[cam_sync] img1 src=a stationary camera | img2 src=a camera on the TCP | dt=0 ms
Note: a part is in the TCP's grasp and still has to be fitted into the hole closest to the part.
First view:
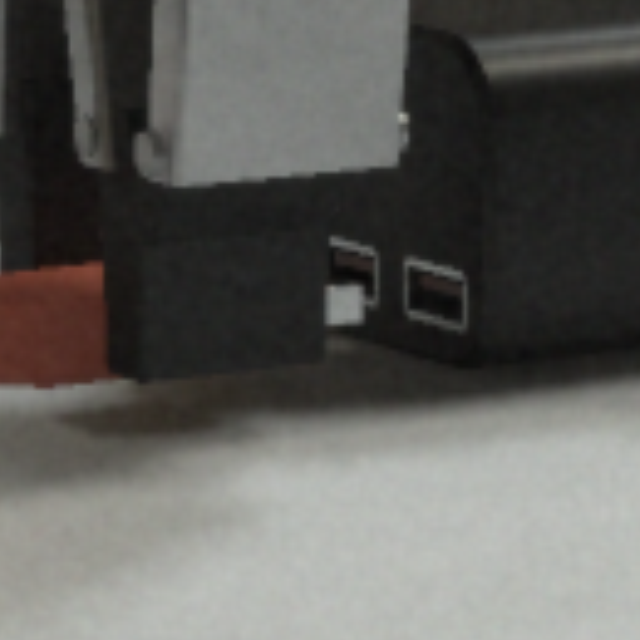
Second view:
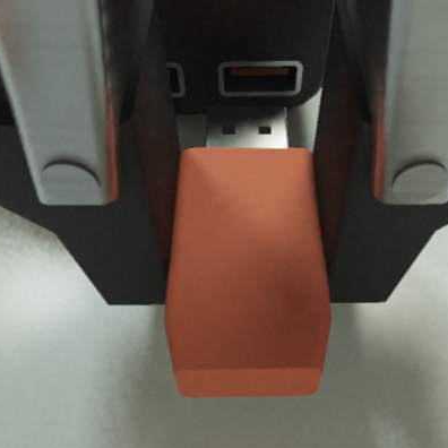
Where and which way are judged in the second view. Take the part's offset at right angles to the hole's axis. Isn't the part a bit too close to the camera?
Yes
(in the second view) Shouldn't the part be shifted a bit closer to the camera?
No
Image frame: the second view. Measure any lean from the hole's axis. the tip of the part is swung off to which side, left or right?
right
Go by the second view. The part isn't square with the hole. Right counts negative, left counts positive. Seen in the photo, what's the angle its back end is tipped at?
2°
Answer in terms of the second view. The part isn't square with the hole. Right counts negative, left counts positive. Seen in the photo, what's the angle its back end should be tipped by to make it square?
-2°
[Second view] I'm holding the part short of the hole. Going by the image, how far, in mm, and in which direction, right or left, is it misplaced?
2.7 mm, left
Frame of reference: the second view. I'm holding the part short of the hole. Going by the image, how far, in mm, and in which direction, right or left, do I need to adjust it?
2.7 mm, right
